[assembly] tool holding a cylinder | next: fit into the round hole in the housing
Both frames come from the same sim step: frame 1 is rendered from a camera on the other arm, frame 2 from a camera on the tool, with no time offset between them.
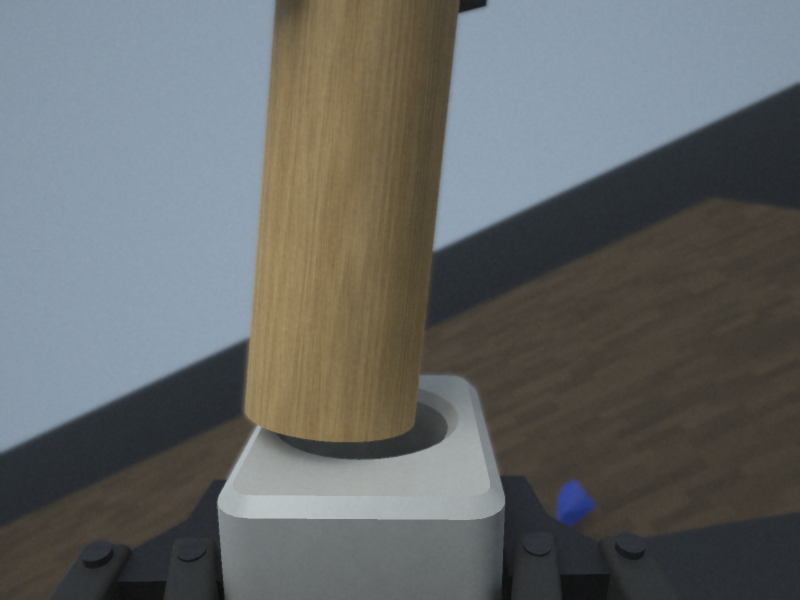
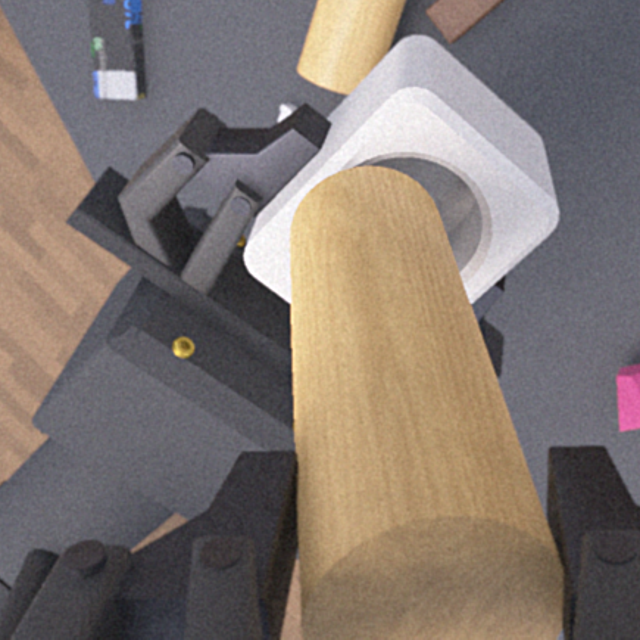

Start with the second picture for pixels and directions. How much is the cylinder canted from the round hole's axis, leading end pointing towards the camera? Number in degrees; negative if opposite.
-2
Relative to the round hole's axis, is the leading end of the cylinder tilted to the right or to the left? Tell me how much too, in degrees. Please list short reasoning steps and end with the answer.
Leading end at [366, 236]
50 mm back along its center line: [393, 384]
If it were straight, that would be at [343, 392]
The difference has a component of 49.6 px to the right
At about 6.44 px/mm, that's 49.6 / 6.44 = 7.7 mm
Its rear end leans asin(7.7 / 50) = 9° that way, so its leading end points to the left
Answer: Left, 9°
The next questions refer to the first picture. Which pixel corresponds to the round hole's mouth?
[366, 415]
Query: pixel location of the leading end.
[330, 412]
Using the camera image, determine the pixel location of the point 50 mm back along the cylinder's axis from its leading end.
[356, 134]
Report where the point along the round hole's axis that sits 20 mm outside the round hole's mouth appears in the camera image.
[364, 314]
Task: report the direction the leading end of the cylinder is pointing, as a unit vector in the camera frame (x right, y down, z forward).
[-0.10, 0.99, 0.12]
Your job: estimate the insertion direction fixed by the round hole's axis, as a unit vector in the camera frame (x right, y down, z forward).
[0.00, 0.97, 0.24]
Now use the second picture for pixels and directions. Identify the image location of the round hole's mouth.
[406, 230]
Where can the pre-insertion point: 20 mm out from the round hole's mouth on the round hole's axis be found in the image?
[402, 282]
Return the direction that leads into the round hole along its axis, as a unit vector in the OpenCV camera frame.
[0.00, -0.45, 0.89]
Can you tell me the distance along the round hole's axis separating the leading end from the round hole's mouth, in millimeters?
2.9 mm
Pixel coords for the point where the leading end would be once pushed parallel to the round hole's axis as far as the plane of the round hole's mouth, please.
[367, 229]
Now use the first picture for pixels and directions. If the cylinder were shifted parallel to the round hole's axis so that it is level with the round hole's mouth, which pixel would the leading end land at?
[331, 427]
